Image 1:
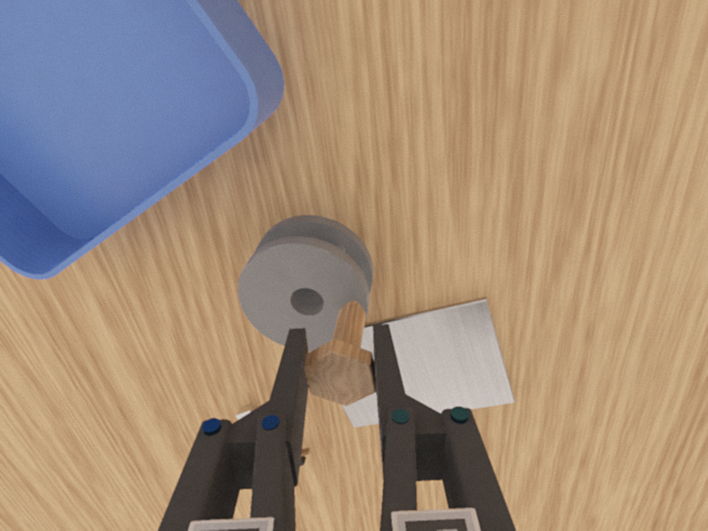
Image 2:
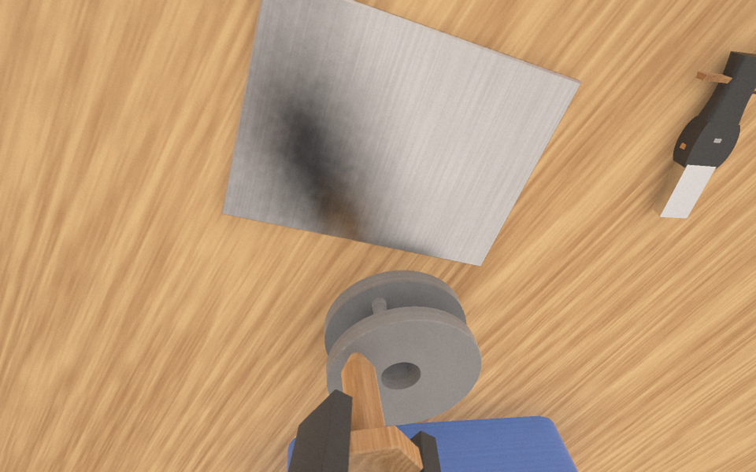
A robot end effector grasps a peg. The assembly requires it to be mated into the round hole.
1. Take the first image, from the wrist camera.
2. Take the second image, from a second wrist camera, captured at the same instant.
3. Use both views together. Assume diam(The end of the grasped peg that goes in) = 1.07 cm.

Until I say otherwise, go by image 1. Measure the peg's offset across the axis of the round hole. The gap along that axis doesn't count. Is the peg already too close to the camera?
Yes
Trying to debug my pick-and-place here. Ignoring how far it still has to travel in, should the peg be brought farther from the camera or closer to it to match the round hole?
Farther
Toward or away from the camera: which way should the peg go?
Away from the camera
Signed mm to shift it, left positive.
18.7 mm
